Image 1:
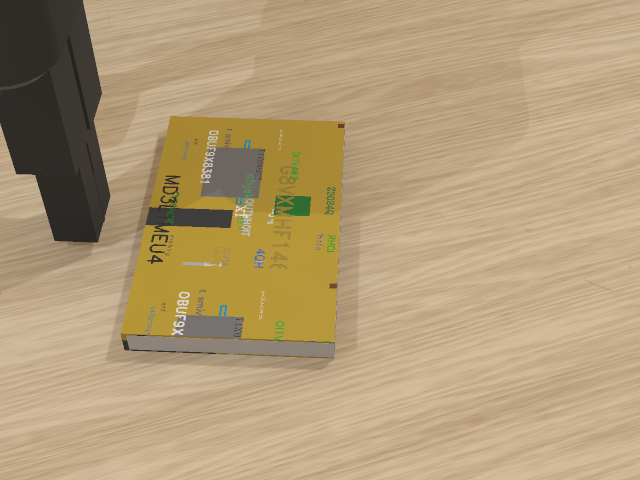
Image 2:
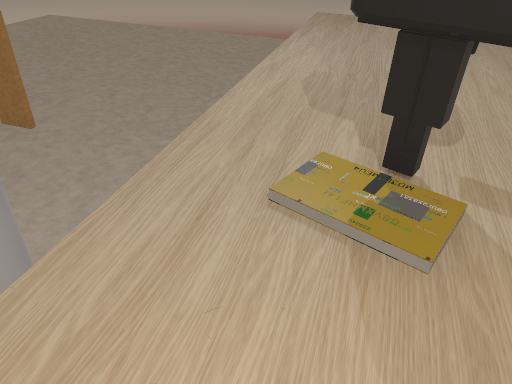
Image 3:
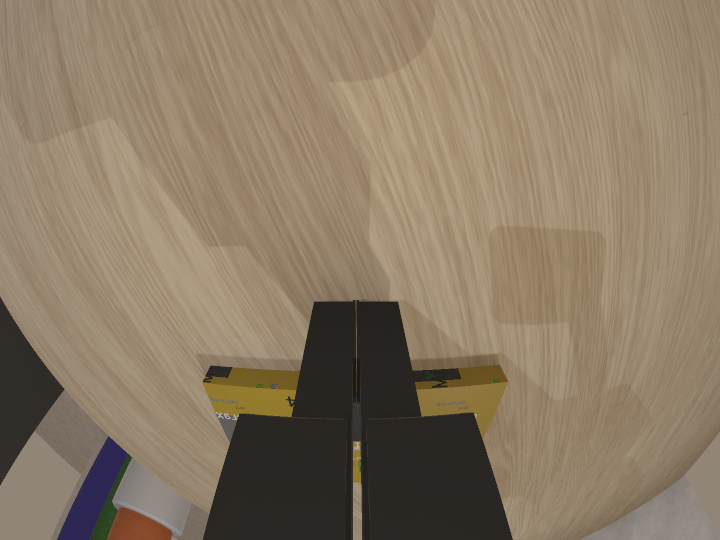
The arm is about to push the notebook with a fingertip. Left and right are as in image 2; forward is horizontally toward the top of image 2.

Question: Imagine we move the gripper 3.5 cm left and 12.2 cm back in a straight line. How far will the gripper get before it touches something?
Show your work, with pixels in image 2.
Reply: Path of the gripper's tip: [400, 168] to [403, 260]
Height above the table: 0.5 cm to 0.5 cm
After 2.2 cm, a finger hits the notebook at [395, 184].
Answer: About 2.2 cm
